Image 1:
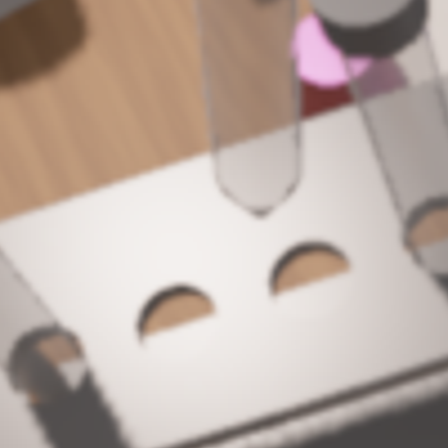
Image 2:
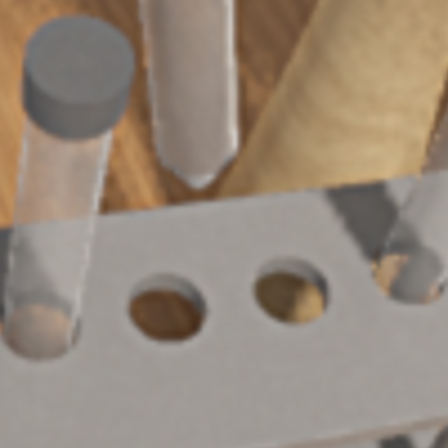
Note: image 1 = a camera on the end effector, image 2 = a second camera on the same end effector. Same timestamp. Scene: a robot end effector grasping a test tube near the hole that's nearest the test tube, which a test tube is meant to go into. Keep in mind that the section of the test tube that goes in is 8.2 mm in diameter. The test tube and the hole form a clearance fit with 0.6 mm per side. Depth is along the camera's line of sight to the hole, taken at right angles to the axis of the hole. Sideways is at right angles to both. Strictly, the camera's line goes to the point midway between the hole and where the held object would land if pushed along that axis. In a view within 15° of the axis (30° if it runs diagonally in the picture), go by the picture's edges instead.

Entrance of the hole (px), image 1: (309, 278)
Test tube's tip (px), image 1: (260, 210)
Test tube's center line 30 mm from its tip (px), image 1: (247, 24)
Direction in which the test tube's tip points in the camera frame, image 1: [0.00, 0.62, 0.79]
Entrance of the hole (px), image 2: (167, 308)
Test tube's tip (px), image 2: (198, 179)
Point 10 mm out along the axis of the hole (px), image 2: (179, 264)
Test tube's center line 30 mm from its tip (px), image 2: (186, 10)
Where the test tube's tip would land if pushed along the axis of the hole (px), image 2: (169, 285)
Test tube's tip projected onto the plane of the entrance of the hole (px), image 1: (308, 304)

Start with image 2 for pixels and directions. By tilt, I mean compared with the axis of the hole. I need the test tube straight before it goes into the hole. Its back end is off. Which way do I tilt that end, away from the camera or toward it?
Away from the camera.

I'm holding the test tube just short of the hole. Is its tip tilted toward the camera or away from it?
Away from the camera.

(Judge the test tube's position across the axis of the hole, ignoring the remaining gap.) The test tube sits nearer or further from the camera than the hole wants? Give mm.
Further, 3.0 mm.

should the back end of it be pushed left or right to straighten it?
right

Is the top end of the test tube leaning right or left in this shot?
Left.

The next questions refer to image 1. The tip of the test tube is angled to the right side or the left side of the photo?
It is angled to the left side.

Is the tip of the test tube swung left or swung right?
It's swung left.
